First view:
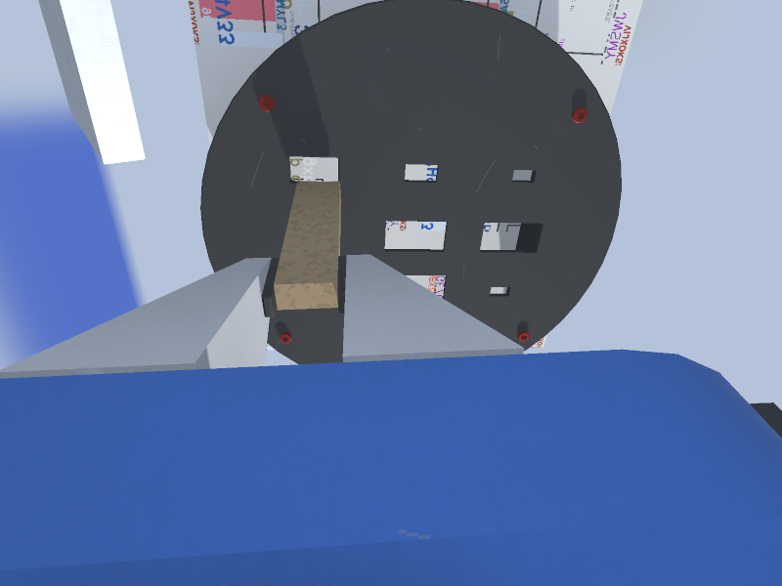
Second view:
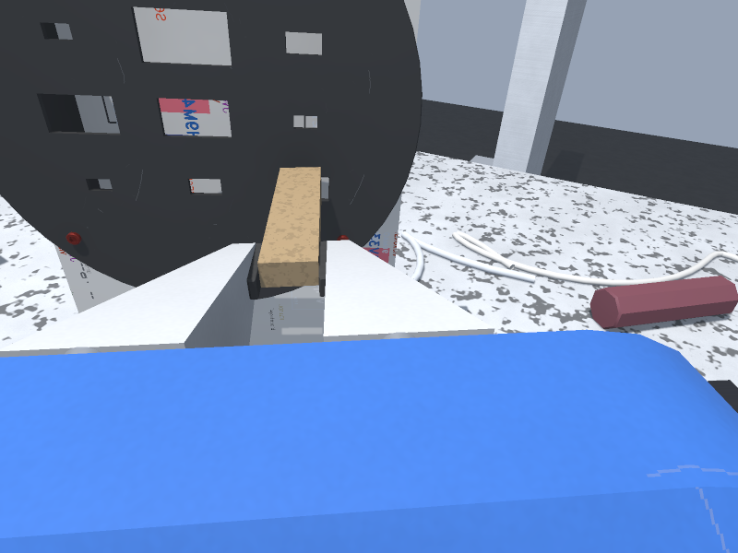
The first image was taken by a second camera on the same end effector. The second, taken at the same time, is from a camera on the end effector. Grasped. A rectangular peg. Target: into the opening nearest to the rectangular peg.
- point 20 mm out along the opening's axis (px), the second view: [304, 214]
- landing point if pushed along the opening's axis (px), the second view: [301, 173]
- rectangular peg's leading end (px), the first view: [319, 191]
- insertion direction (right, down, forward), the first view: [-0.08, -0.54, 0.84]
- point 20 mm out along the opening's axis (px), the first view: [310, 194]
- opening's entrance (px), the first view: [314, 170]
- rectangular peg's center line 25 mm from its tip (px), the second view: [297, 208]
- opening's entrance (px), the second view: [306, 189]
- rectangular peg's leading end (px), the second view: [301, 176]
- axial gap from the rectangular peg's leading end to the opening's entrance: 3 mm

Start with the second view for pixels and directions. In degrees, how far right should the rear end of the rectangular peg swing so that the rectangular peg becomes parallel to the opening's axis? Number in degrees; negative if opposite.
0
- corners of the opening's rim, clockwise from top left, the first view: [289, 157], [338, 158], [338, 183], [290, 182]
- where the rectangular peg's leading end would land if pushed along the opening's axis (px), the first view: [319, 187]

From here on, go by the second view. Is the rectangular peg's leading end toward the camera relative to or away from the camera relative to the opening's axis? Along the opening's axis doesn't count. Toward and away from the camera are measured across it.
toward

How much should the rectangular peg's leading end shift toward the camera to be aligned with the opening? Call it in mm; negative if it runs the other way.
-5
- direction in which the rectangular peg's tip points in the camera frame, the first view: [-0.08, -0.54, 0.84]
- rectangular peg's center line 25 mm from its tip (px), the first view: [315, 225]

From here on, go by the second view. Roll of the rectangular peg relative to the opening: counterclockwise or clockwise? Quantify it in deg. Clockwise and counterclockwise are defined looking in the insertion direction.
counterclockwise, 3°

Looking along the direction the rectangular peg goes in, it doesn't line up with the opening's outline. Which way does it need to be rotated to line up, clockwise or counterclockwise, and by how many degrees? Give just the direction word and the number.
clockwise 3

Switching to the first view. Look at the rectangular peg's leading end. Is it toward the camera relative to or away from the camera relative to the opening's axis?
away
